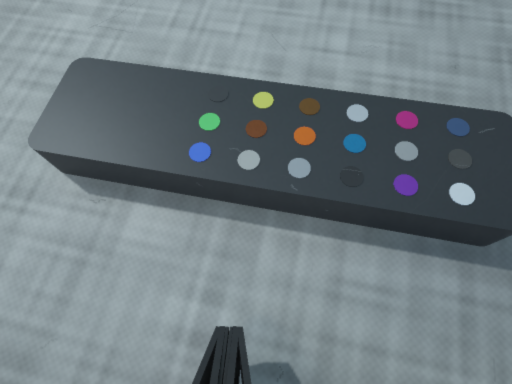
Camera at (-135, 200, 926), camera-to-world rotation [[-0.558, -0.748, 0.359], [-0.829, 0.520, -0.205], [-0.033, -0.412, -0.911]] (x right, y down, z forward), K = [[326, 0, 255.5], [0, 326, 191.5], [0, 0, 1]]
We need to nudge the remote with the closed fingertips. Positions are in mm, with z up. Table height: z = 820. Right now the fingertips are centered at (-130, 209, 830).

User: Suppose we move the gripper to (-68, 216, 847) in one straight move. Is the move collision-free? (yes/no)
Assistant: yes

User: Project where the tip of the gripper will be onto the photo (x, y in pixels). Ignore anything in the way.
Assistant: (86, 159)

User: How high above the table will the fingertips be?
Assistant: 27 mm

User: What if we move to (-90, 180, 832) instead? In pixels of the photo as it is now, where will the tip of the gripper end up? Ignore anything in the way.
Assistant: (239, 175)

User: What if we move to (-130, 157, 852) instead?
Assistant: (403, 209)
